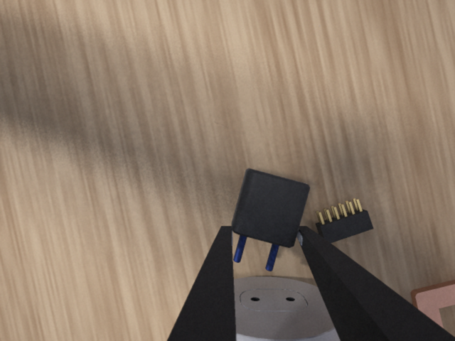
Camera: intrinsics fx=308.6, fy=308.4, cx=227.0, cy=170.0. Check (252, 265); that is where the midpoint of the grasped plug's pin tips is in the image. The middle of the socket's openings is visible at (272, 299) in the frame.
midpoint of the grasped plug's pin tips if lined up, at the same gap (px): (272, 271)
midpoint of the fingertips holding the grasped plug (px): (263, 229)
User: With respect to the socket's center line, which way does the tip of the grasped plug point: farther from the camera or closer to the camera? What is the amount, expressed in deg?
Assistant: 0°
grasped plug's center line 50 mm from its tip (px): (275, 181)
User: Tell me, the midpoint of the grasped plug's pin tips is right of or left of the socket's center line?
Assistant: left
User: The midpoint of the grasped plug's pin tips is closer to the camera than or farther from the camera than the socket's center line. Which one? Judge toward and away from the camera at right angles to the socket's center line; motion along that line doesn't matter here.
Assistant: farther
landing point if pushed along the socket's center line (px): (252, 291)
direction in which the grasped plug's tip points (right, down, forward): [-0.26, 0.97, 0.04]
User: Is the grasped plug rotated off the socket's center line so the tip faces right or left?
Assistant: left
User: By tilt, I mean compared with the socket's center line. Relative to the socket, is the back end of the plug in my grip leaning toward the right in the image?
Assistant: Yes
